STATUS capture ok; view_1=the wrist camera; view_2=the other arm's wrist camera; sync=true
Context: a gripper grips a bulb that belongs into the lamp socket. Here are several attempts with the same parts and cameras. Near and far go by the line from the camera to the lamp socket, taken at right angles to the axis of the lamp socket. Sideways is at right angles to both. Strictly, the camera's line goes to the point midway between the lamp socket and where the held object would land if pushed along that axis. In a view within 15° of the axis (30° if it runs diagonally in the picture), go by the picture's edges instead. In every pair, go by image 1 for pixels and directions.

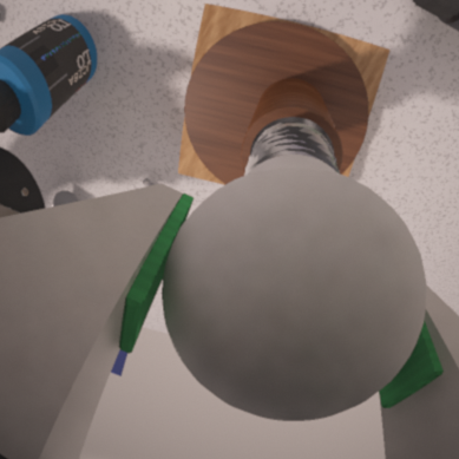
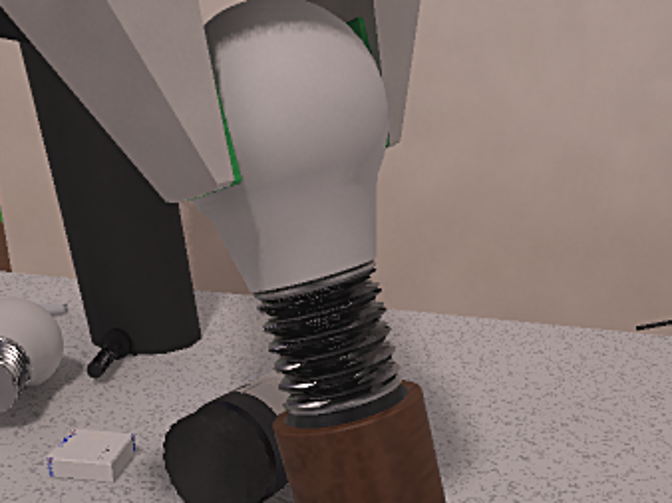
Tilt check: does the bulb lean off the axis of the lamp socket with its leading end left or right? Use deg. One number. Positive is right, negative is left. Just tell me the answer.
0
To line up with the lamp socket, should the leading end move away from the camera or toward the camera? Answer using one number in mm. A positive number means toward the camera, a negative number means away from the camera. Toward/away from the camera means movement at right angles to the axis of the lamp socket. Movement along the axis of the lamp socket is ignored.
0.0
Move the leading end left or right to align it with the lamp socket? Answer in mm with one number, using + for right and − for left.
0.0
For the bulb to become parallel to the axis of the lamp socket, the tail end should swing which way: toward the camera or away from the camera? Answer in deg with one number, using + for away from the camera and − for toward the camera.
0
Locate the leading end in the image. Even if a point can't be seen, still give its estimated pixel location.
(292, 160)
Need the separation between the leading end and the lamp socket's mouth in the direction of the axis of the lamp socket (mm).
1.9 mm

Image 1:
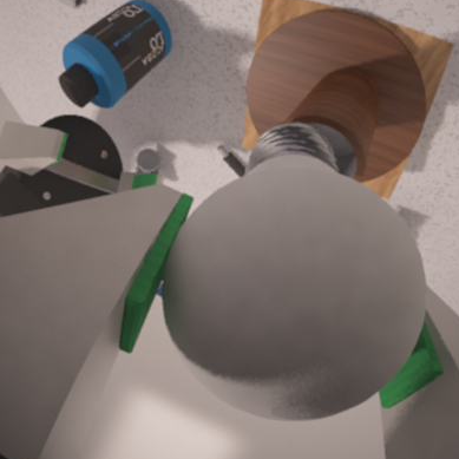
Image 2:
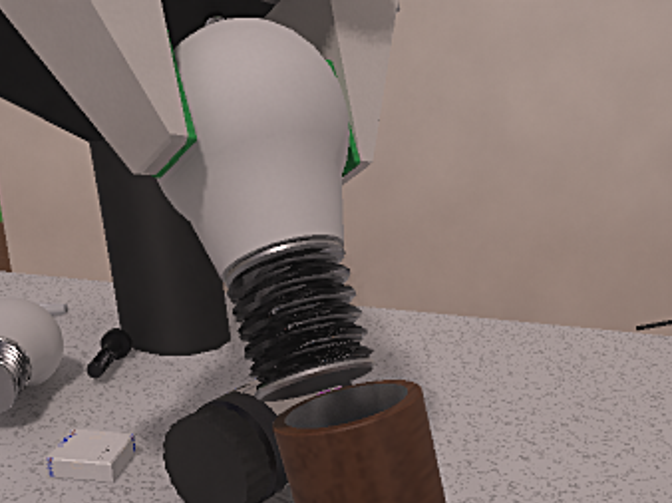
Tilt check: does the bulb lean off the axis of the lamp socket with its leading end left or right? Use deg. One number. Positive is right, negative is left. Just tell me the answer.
-14
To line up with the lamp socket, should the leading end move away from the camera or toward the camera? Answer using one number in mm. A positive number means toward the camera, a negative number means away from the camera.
-0.2
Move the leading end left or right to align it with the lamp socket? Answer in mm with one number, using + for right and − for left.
6.7
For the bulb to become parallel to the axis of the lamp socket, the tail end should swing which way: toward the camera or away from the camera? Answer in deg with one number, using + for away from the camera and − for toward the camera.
16
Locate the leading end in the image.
(292, 160)
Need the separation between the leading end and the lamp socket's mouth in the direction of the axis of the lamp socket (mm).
6.9 mm

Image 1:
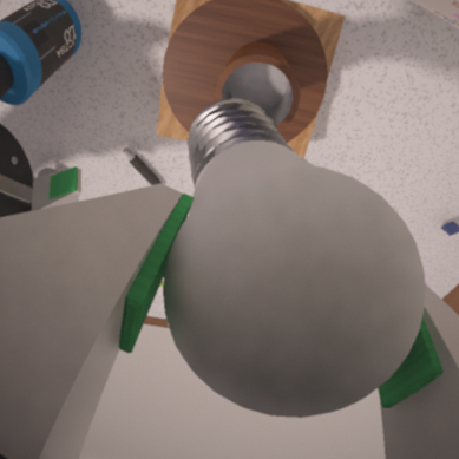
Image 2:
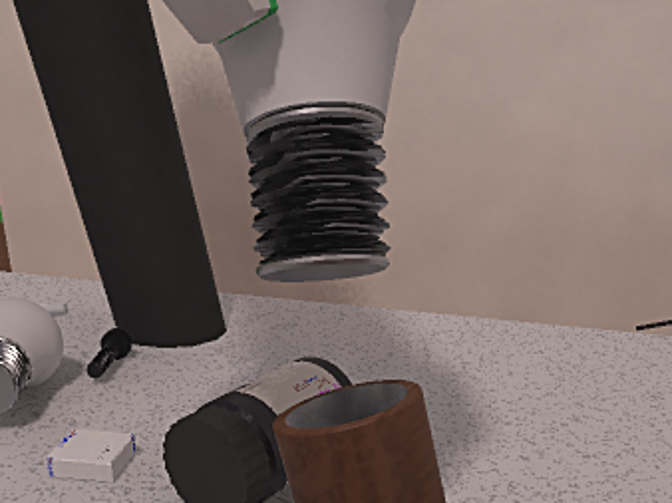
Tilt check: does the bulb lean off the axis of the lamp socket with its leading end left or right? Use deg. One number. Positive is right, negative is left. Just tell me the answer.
-16
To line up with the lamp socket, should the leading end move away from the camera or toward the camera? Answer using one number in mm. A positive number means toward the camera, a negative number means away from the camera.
5.5
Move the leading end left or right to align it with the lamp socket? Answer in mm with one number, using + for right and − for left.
6.8
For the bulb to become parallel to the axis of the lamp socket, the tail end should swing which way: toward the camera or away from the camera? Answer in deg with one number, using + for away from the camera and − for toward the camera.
-4
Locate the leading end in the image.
(230, 137)
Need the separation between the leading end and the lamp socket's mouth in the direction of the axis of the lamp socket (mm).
28.2 mm
